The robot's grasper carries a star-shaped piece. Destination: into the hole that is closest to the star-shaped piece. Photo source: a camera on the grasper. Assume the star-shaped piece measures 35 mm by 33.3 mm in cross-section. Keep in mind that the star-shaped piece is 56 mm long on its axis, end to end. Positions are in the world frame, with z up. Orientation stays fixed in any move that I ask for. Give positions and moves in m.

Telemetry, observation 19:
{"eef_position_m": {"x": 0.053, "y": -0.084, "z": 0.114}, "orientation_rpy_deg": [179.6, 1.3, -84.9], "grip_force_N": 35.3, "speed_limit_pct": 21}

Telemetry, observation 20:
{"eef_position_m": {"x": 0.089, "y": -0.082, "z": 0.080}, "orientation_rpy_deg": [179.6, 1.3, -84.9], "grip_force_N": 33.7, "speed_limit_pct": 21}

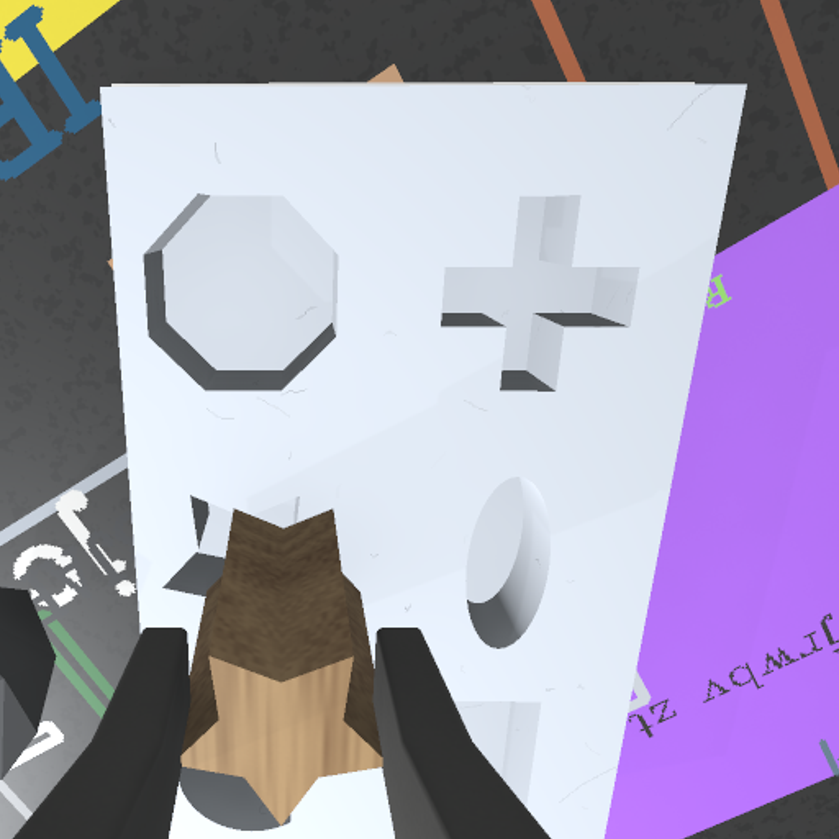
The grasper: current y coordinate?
-0.082 m

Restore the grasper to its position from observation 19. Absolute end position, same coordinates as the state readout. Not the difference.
{"x": 0.053, "y": -0.084, "z": 0.114}

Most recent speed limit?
21%

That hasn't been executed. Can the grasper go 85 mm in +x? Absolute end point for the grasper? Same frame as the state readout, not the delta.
{"x": 0.174, "y": -0.082, "z": 0.080}

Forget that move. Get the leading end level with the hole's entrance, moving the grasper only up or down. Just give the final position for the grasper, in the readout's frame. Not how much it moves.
{"x": 0.089, "y": -0.082, "z": 0.078}
